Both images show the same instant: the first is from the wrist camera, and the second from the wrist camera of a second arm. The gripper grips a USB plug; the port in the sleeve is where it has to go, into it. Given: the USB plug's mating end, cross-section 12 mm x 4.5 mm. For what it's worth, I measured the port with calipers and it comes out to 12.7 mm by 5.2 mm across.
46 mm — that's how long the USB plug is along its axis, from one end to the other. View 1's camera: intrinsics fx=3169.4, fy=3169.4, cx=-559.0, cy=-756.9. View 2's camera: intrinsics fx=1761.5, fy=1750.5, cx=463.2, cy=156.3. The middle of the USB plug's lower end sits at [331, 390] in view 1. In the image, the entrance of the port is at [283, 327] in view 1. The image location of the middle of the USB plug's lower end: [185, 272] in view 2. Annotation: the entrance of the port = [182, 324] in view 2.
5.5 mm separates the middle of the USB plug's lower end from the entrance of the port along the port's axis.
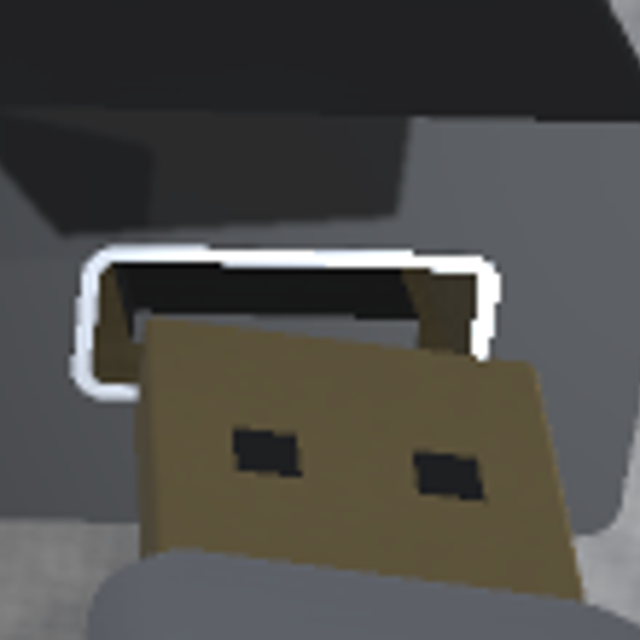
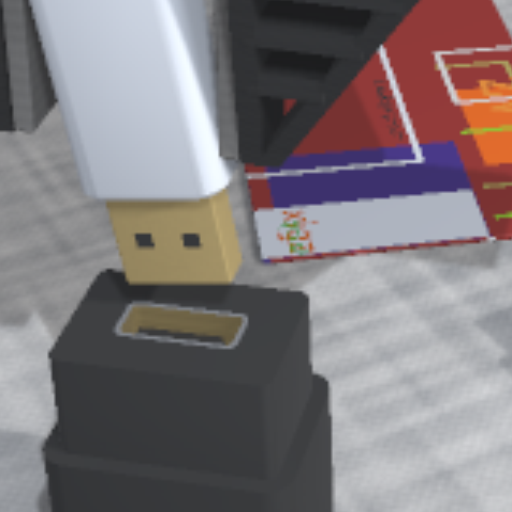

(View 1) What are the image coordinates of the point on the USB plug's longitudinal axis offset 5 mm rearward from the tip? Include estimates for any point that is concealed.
[345, 505]
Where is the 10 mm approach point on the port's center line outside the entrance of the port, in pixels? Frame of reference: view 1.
[354, 548]
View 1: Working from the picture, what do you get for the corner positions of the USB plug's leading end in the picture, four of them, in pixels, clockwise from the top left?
[145, 310], [536, 358], [517, 470], [132, 422]
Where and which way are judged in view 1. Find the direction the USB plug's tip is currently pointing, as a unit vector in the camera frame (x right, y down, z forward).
[0.17, -0.37, 0.92]
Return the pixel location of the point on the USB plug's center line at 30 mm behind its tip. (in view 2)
[124, 27]
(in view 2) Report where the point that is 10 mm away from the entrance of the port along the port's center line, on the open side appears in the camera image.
[175, 249]
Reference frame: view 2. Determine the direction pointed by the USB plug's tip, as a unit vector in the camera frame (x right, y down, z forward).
[0.12, 0.85, 0.50]
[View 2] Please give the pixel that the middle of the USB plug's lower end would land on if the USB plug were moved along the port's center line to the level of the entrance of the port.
[188, 313]
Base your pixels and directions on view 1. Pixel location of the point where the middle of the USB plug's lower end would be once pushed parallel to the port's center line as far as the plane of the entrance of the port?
[292, 274]
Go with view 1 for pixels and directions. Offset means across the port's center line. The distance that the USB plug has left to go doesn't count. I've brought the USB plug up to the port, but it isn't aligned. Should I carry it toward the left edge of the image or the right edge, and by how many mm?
The left edge, 0.8 mm
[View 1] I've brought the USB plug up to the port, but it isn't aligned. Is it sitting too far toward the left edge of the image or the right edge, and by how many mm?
The right edge, 0.8 mm
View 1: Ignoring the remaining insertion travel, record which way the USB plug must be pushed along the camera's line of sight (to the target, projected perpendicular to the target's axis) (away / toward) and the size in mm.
Away, 2.0 mm
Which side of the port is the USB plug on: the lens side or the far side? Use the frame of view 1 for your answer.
the lens side
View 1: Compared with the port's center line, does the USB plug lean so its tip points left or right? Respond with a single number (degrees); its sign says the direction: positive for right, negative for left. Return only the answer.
7.7
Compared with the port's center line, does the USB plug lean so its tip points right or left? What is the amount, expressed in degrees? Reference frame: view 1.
Right, 7.7°
